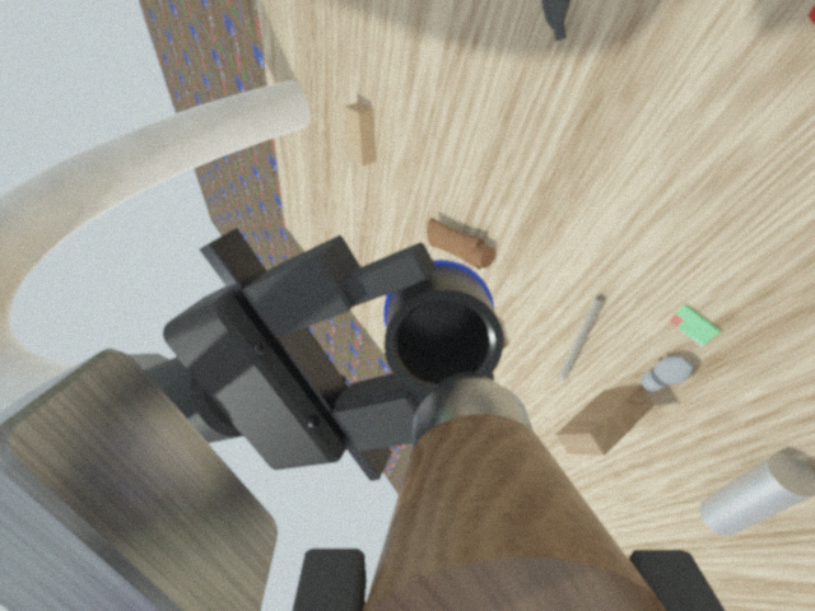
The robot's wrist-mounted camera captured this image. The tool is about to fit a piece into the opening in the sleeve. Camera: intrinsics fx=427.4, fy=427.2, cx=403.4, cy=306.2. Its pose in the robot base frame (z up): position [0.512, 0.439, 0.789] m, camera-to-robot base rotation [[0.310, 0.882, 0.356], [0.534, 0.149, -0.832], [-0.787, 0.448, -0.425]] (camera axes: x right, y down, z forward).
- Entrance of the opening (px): (443, 346)
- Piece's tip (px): (465, 399)
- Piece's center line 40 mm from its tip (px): (494, 566)
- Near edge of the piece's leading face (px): (460, 372)
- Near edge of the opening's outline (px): (435, 303)
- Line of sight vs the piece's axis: 39.8°
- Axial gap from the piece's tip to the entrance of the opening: 18.4 mm
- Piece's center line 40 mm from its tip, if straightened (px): (497, 551)
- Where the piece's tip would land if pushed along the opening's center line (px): (457, 361)
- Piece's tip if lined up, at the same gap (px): (449, 382)
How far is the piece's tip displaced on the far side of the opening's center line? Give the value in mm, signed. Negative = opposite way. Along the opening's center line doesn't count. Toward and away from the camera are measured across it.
+5.5
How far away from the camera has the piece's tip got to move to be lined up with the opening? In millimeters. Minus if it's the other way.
-5.5
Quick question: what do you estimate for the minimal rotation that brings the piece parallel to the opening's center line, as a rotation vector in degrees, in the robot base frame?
[-2, -3, 4]
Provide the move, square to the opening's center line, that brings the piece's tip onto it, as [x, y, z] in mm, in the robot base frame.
[-5.8, -1.4, 2.0]
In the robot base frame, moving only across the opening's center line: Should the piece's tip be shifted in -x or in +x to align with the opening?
-x
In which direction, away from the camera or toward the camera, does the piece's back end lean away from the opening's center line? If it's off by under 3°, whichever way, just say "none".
Away
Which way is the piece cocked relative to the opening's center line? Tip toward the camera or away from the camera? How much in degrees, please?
Toward, 4.6°
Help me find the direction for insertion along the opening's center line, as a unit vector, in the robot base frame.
[0.00, -0.82, -0.57]
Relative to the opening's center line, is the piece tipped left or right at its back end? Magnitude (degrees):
Left, 1.2°
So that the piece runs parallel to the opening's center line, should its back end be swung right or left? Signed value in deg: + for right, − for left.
+1.2
